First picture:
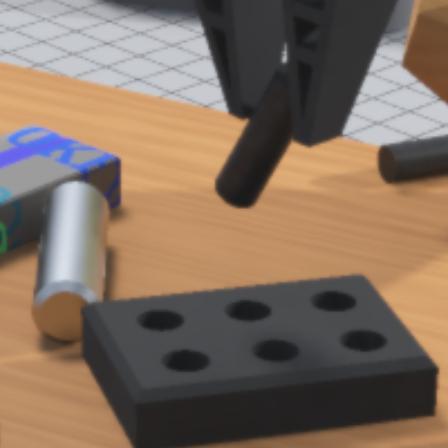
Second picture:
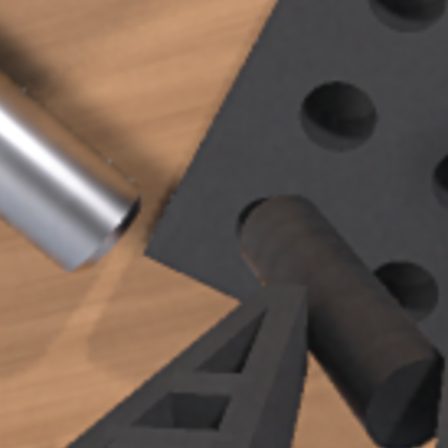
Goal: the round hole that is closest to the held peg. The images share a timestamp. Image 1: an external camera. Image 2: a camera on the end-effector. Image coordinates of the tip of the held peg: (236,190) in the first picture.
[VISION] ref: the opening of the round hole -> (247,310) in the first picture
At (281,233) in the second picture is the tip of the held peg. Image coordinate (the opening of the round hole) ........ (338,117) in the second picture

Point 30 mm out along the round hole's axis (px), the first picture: (251,172)
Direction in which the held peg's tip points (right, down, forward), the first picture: [-0.42, 0.51, 0.75]
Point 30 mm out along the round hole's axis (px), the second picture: (300,244)
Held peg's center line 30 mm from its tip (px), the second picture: (403,391)
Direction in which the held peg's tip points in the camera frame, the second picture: [-0.46, -0.29, 0.84]
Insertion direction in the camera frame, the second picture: [0.05, -0.32, 0.95]
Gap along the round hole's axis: 25.7 mm
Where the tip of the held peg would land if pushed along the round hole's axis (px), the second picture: (316,126)
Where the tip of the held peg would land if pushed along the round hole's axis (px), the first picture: (233,308)
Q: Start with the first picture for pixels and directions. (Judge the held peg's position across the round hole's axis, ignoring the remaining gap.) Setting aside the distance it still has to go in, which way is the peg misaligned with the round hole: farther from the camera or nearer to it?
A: Farther
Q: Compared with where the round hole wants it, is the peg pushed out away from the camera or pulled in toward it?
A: Pushed out
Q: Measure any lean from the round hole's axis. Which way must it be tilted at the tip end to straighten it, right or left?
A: right
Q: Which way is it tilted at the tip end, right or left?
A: left
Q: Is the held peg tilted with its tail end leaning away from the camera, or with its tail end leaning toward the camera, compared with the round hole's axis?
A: Toward
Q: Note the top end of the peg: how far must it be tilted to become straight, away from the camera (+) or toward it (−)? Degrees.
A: 23°
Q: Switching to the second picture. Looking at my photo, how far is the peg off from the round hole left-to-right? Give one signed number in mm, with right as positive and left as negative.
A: -2.2 mm
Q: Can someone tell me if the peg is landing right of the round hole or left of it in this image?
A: It's landing left of it.
